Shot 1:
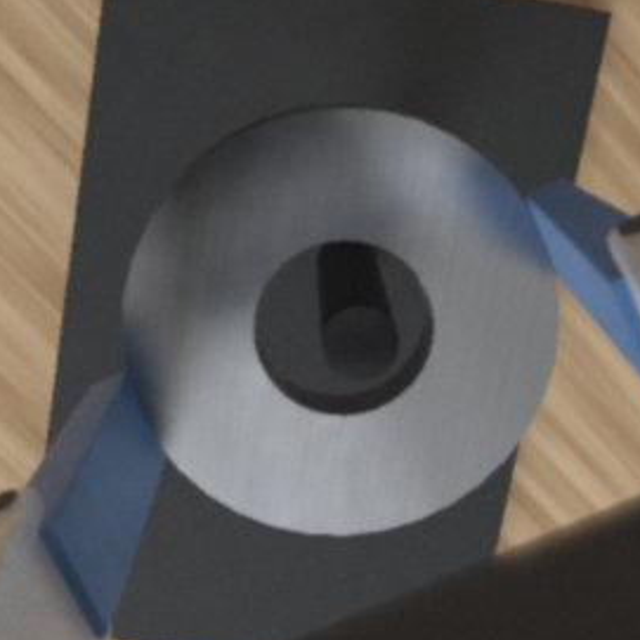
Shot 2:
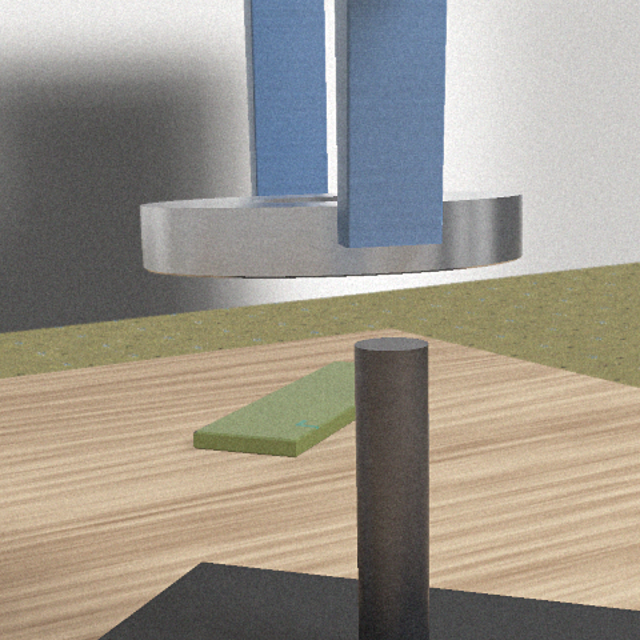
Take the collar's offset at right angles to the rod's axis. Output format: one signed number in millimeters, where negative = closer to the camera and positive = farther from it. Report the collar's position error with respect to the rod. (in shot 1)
-8.8

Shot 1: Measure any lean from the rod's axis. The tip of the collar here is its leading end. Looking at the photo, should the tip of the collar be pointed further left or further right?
It should be pointed further right.

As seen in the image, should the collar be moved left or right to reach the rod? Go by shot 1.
Right
